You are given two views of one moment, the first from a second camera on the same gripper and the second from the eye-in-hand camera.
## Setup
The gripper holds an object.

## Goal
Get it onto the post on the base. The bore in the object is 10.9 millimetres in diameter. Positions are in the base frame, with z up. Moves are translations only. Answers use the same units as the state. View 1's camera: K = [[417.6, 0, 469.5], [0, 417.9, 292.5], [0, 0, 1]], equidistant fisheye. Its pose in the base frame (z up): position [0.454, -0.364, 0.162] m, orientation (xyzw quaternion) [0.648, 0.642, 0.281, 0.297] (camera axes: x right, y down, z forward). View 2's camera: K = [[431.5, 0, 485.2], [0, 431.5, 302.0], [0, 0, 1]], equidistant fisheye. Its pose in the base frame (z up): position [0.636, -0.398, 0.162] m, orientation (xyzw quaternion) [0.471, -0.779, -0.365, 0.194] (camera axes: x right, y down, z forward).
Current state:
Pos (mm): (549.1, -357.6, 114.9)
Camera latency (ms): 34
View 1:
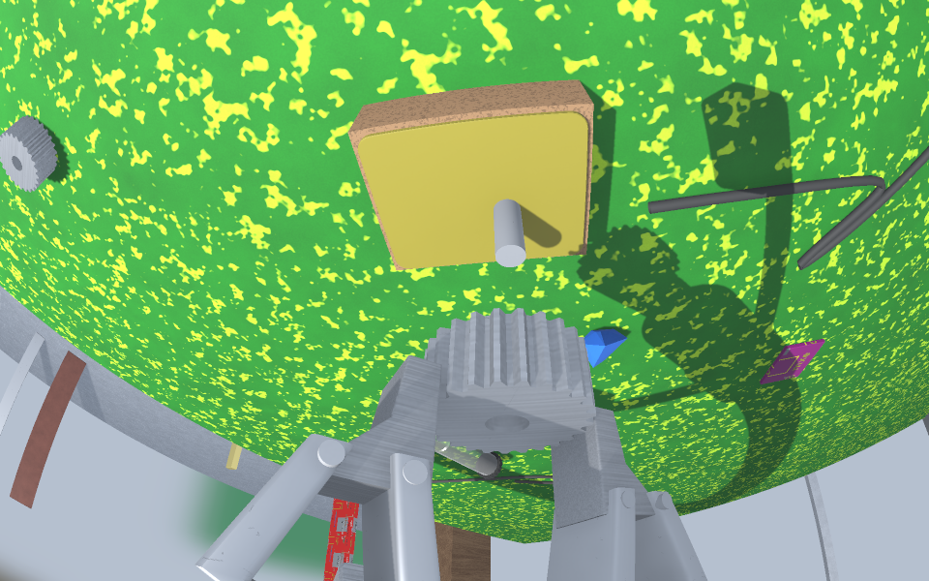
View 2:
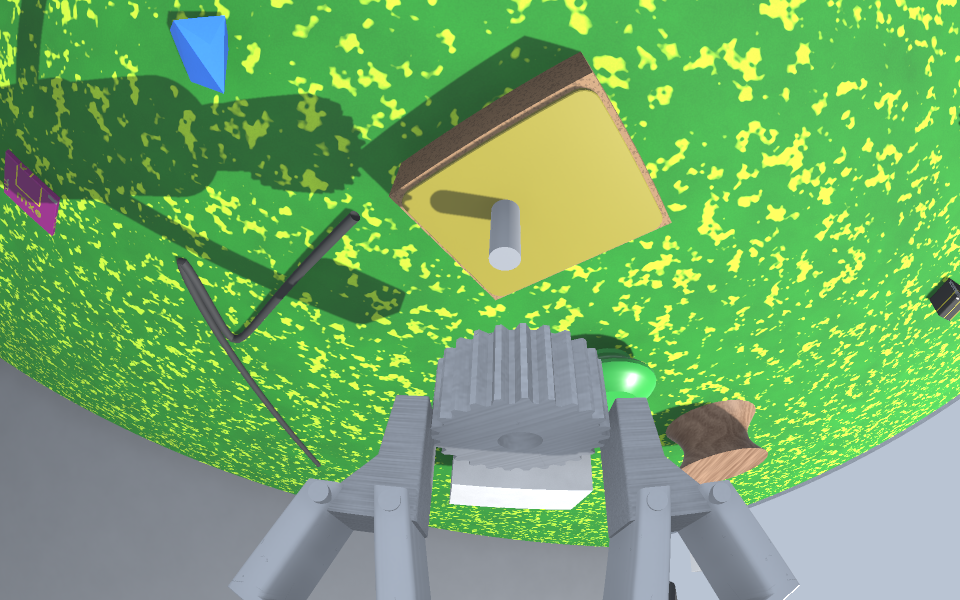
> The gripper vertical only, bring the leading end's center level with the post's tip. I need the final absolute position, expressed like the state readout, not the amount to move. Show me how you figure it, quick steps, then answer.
Now at (549.1, -357.6, 114.9)
Move by (0.0, 0.0, -43.2)
x: 549.1 + 0.0 = 549.1
y: -357.6 + 0.0 = -357.6
z: 114.9 - 43.2 = 71.7
Answer: (549.1, -357.6, 71.7)

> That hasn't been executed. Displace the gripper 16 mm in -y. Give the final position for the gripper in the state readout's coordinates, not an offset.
(549.1, -373.6, 114.9)
